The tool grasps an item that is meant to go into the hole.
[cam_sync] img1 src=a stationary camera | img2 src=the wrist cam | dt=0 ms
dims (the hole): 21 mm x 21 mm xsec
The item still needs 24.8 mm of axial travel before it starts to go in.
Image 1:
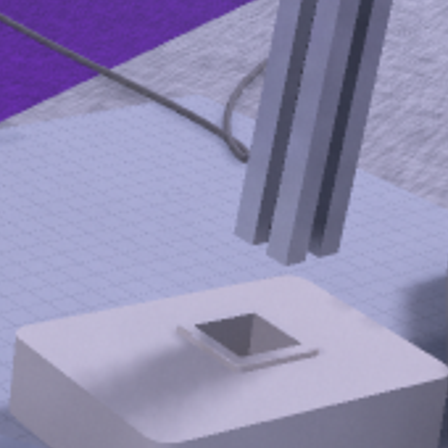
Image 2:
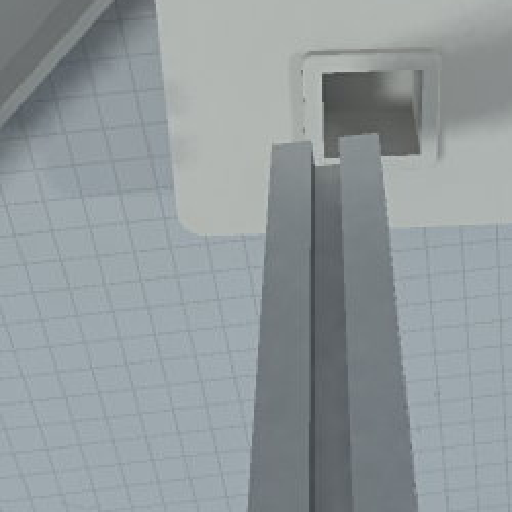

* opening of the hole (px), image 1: (247, 334)
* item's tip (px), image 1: (285, 243)
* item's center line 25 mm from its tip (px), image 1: (303, 158)
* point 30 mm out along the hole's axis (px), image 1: (261, 231)
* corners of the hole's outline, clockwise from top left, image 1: (193, 325), (254, 312), (302, 344), (240, 357)
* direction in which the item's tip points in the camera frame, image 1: [-0.16, 0.92, 0.35]
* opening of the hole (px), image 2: (372, 114)
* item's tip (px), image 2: (331, 184)
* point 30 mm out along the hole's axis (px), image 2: (382, 196)
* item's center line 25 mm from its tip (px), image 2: (333, 257)
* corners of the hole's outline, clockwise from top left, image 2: (321, 72), (422, 69), (420, 154), (323, 158)
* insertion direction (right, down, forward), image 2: [-0.09, -0.51, 0.86]
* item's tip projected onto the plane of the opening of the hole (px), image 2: (327, 117)
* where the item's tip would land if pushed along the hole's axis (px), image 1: (274, 328)
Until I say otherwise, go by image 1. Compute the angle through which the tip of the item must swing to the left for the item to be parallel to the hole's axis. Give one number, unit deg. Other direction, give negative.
-3
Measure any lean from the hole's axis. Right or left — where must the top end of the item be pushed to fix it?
It must be pushed to the left.
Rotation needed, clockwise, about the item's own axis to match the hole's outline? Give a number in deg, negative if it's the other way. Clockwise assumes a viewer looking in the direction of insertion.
6
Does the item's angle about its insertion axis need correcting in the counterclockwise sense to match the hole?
No.
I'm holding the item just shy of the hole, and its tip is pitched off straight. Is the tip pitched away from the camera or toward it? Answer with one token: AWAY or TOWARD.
AWAY
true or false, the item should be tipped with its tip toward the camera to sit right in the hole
true
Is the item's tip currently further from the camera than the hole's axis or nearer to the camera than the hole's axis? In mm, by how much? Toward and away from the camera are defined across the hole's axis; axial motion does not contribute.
6.5 mm further
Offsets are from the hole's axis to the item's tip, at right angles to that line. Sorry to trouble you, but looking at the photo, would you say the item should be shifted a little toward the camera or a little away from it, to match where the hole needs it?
toward
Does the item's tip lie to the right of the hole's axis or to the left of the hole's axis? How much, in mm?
6.8 mm right
